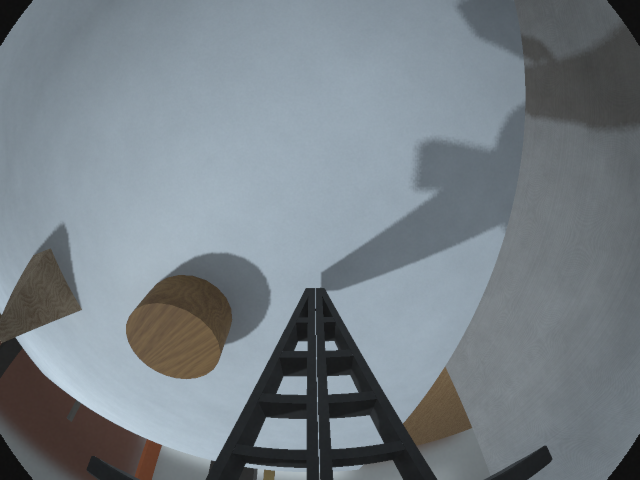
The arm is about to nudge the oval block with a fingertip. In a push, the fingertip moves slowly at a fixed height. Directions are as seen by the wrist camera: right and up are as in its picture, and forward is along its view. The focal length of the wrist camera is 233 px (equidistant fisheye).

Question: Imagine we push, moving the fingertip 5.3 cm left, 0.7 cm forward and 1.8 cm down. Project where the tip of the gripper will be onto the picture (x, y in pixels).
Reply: (214, 323)

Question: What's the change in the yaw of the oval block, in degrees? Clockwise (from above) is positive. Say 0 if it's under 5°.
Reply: 0
